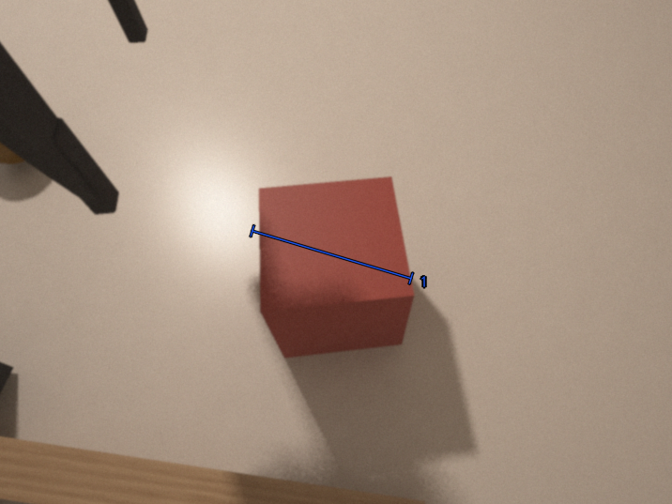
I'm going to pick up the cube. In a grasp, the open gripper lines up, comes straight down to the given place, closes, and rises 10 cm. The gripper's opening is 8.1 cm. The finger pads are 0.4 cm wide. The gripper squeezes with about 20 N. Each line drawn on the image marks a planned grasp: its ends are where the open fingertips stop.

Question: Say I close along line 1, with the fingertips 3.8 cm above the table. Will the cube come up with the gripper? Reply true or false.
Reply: true
